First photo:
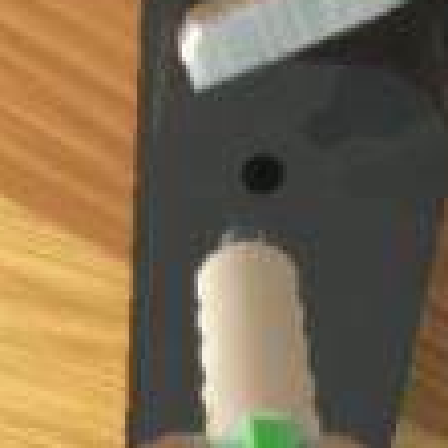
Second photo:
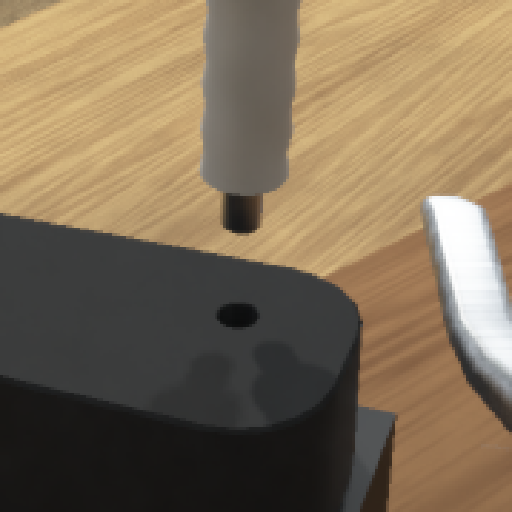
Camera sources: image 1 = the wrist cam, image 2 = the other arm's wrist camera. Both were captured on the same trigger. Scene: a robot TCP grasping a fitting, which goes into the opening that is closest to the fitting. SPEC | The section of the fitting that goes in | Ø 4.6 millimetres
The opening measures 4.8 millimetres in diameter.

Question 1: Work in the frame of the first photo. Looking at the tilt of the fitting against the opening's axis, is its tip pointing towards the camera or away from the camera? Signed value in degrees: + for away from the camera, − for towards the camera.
4
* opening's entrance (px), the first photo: (264, 175)
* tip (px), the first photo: (243, 242)
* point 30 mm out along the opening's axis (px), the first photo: (265, 362)
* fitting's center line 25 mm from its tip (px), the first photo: (259, 398)
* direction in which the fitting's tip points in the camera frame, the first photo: [-0.06, -0.70, 0.71]
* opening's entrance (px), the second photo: (237, 315)
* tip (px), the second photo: (241, 223)
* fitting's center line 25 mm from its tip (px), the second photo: (251, 26)
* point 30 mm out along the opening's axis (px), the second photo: (236, 84)
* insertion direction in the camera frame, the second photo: [0.05, 0.83, 0.56]
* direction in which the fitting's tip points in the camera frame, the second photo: [0.01, 0.78, 0.62]
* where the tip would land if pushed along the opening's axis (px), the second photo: (241, 304)
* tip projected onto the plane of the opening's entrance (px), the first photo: (243, 176)
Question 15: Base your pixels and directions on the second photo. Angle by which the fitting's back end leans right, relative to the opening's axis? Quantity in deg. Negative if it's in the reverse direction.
3
